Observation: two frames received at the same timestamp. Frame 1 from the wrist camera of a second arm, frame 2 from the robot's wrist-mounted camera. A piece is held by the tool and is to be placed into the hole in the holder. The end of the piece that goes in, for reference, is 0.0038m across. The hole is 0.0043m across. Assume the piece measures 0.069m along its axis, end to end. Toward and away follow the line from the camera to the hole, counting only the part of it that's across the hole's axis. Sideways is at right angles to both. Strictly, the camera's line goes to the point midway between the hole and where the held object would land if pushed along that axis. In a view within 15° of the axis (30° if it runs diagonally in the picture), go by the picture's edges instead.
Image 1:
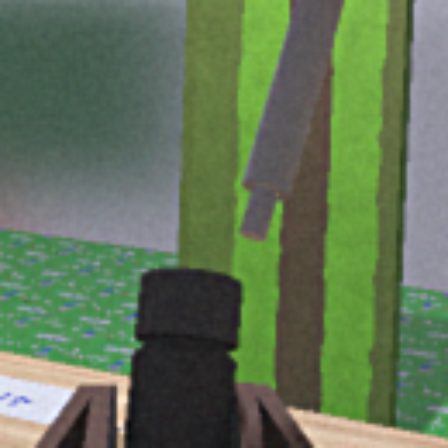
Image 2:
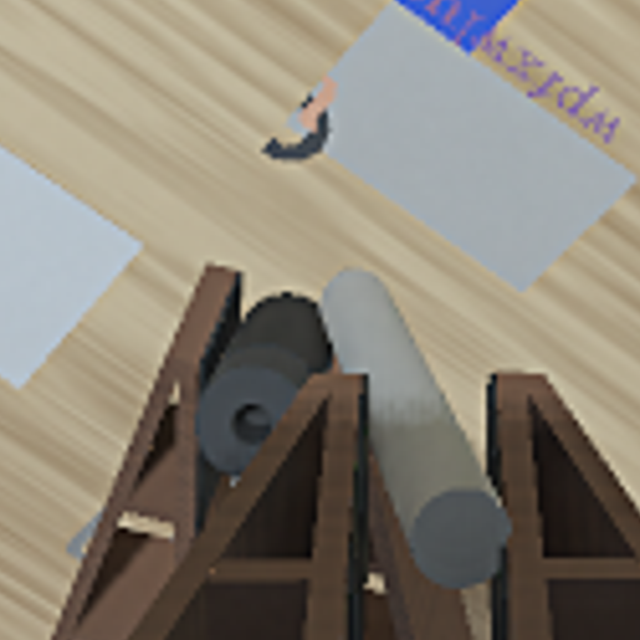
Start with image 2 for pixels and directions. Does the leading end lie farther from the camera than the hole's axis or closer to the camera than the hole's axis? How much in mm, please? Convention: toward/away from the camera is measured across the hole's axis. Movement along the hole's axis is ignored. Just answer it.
Closer, 20 mm
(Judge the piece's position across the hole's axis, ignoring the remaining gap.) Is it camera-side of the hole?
Yes.
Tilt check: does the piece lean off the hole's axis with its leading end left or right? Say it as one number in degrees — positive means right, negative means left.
-11
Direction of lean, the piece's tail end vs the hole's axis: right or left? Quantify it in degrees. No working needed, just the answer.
Right, 11°
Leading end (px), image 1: x=252, y=236
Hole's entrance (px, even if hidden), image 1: x=192, y=278
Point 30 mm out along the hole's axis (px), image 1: x=214, y=48
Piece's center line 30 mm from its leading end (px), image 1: x=307, y=43
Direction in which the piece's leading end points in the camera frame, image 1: [-0.29, 0.88, -0.39]
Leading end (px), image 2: x=347, y=287
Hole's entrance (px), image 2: x=252, y=425
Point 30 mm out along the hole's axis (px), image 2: x=208, y=526
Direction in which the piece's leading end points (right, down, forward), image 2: [-0.17, -0.06, 0.98]
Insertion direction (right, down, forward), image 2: [0.03, -0.06, 1.00]
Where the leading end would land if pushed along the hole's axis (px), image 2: x=356, y=263
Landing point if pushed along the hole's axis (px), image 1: x=246, y=314
